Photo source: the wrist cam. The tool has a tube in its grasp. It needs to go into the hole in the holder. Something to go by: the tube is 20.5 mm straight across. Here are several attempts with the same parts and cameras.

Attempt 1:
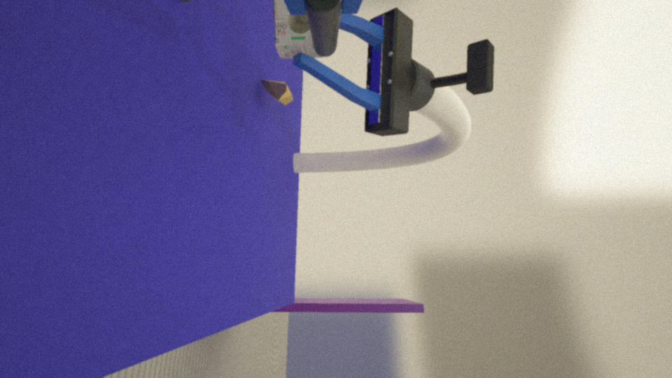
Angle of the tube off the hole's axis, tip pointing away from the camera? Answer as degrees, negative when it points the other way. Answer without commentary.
8
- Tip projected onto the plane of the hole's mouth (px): (325, 48)

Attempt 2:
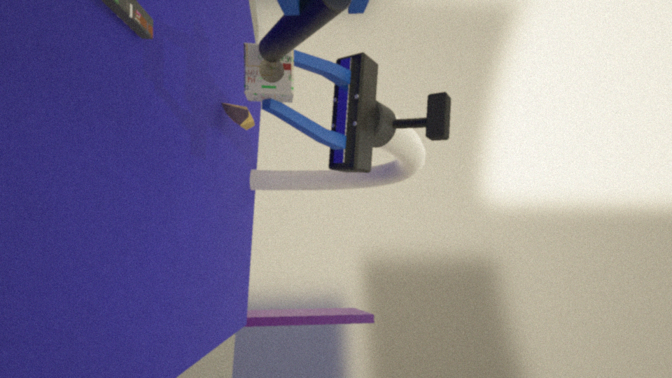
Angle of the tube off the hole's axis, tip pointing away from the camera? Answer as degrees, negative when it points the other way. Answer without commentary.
5
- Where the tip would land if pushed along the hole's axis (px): (271, 55)

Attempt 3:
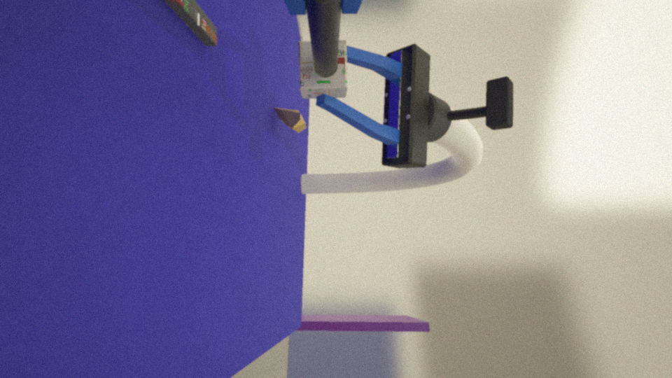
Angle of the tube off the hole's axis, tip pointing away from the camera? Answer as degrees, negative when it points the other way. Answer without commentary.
0
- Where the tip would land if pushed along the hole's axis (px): (325, 65)

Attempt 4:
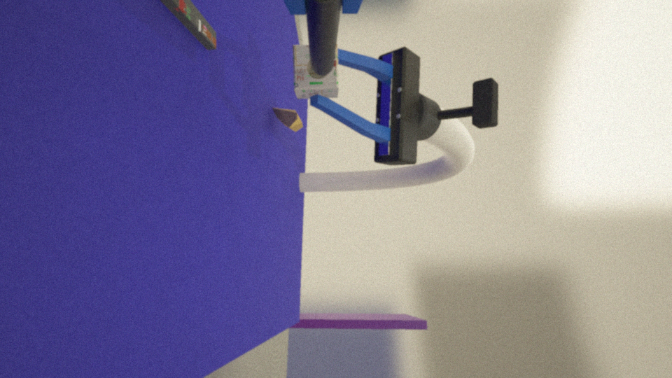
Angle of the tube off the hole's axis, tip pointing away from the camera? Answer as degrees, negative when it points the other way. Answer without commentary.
0
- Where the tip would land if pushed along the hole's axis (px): (322, 73)

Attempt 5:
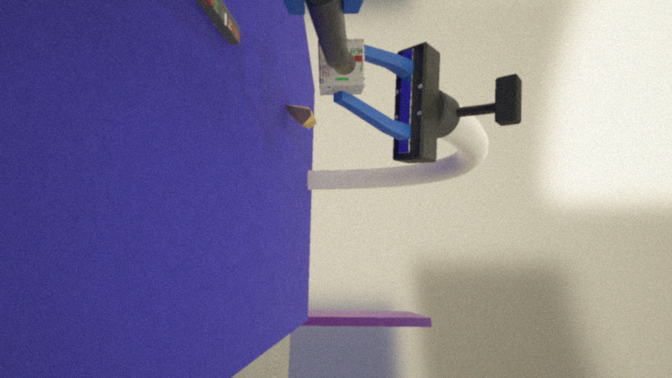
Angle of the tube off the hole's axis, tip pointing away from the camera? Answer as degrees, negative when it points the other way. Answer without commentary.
4
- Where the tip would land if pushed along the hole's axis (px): (336, 63)

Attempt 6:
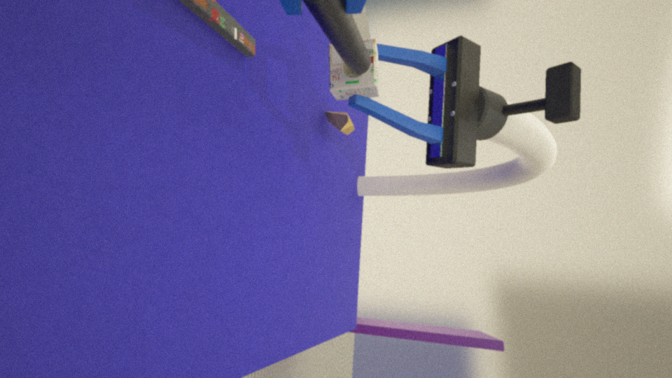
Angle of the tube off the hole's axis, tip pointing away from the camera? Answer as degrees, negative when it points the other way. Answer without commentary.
-2
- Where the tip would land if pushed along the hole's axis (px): (360, 67)

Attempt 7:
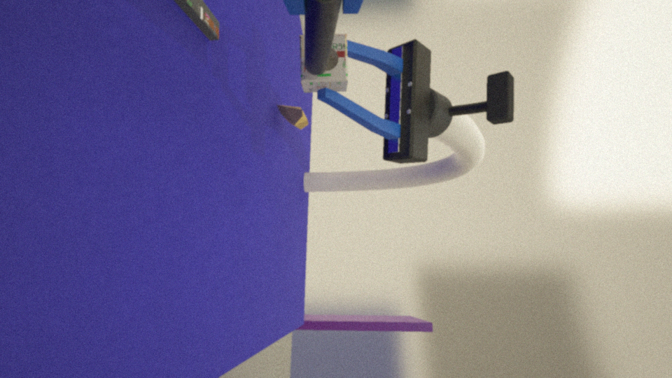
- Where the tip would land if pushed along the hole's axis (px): (316, 67)

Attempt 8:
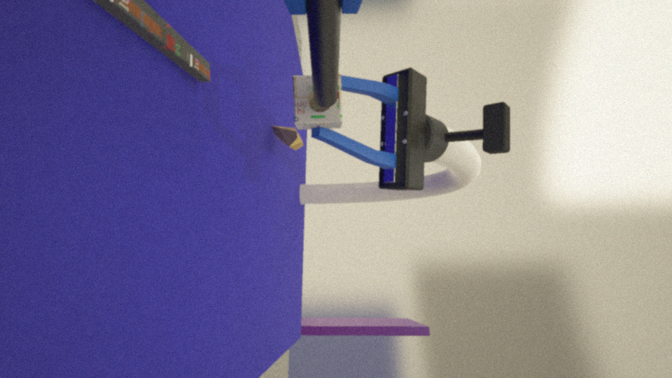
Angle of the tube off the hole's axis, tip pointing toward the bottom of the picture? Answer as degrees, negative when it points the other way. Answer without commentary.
20
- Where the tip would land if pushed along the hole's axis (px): (325, 99)
